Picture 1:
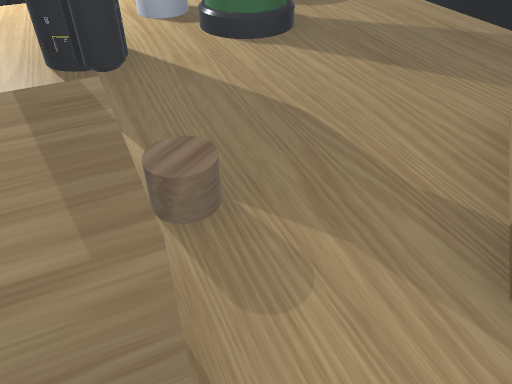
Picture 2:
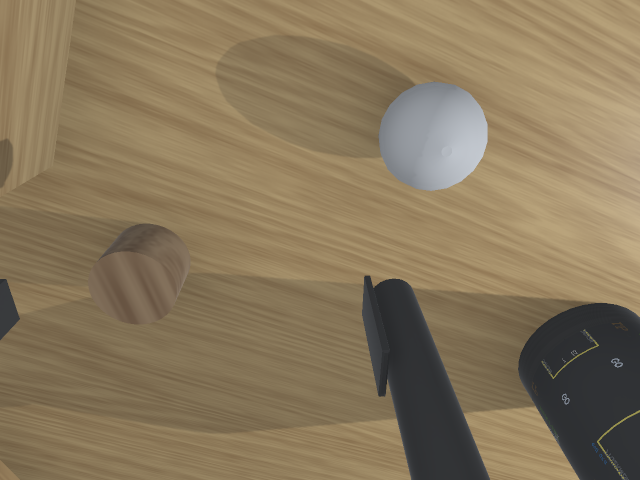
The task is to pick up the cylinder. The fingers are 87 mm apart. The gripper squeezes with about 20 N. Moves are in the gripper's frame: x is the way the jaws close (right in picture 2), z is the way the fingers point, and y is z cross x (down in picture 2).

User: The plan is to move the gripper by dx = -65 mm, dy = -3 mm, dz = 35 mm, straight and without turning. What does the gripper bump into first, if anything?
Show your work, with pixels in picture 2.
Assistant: Path of the gripper's tip: (190, 297) to (4, 227)
Height above the table: 77 mm to 41 mm
Nothing is in the way.
Answer: Nothing

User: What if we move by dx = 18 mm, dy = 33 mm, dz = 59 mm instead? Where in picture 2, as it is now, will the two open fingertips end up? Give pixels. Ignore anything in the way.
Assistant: (167, 285) and (384, 283)

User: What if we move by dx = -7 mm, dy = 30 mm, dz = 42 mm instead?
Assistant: (84, 304) and (325, 301)

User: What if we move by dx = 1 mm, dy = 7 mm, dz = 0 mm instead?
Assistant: (25, 320) and (365, 316)

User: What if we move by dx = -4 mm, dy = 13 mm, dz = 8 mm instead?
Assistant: (29, 322) and (344, 318)

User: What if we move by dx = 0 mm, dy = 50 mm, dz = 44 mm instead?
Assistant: (116, 343) and (342, 339)

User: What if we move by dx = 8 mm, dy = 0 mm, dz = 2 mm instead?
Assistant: (49, 294) and (391, 290)

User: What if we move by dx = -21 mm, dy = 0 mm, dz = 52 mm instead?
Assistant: (36, 217) and (286, 216)

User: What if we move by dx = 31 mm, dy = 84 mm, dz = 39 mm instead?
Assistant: (203, 418) and (414, 414)
